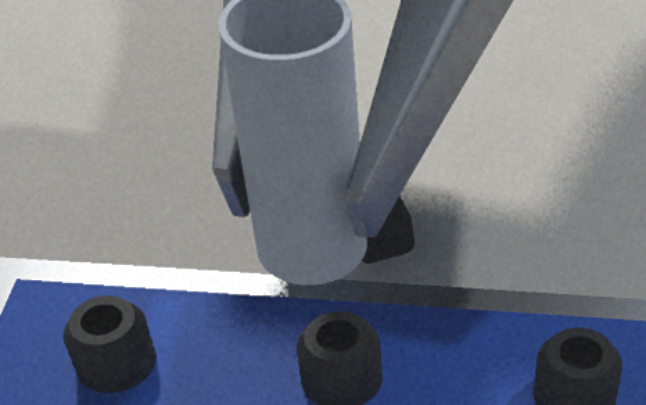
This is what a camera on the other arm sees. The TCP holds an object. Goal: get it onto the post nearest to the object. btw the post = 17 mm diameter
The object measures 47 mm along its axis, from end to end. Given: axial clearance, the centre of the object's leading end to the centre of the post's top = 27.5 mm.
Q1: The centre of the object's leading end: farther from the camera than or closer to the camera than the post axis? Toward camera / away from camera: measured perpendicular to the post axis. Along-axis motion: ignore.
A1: Closer
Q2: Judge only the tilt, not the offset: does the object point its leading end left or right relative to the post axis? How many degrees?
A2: 0.0 degrees
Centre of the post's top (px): [337, 335]
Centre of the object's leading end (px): [312, 246]
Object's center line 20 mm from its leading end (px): [301, 159]
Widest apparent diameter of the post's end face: 67 px
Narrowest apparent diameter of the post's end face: 50 px
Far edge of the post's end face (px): [334, 311]
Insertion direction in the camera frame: [0.02, 0.62, 0.78]
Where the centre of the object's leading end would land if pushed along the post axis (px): [324, 346]
